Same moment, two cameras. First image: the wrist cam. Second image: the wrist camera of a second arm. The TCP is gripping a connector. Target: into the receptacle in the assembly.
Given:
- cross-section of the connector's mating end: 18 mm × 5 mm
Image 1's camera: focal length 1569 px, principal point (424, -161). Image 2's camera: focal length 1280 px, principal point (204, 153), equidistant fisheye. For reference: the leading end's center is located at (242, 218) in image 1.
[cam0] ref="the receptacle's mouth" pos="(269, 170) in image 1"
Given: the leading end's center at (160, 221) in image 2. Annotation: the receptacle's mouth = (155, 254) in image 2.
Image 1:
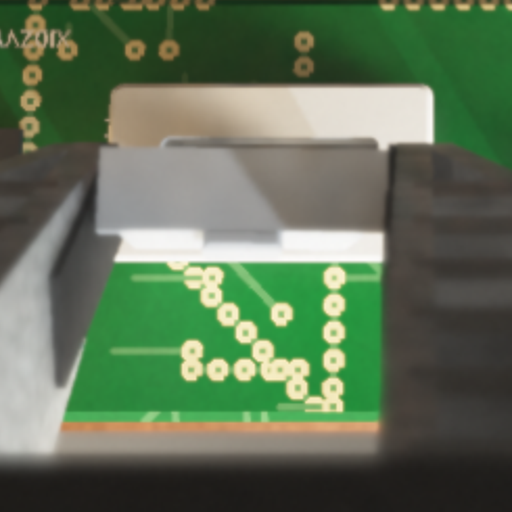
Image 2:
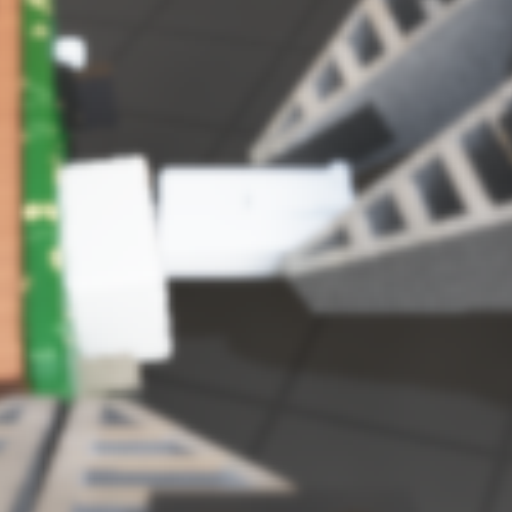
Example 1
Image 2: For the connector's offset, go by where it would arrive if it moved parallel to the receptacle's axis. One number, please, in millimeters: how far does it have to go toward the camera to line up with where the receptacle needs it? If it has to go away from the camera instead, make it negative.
-0.8 mm
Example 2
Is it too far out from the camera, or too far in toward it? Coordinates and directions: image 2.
Too far in toward the camera, 0.8 mm.
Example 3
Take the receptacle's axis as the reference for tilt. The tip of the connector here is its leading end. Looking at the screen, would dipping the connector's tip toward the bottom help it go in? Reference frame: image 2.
Yes
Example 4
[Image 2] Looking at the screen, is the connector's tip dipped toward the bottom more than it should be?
No
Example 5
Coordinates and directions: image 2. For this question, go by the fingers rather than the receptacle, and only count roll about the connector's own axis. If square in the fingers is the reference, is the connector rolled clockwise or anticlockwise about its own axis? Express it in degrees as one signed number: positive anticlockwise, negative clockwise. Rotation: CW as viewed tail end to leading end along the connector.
0
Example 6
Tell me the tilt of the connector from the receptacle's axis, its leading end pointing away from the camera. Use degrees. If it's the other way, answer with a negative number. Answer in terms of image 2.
+3
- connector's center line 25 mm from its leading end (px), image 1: (244, 191)
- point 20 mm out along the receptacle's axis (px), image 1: (242, 158)
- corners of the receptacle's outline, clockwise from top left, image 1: (160, 136), (379, 136), (379, 205), (157, 205)
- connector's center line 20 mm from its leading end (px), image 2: (304, 220)
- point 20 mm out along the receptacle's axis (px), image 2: (296, 235)
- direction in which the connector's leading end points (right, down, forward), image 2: [-1.00, 0.01, 0.00]
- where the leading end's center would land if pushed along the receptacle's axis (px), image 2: (151, 222)
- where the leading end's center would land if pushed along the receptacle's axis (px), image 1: (243, 218)
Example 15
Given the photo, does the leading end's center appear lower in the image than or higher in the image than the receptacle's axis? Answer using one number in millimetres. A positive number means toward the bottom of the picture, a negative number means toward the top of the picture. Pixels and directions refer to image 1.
+3.9
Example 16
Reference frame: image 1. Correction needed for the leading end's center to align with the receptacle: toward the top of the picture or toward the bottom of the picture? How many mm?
up, 3.9 mm
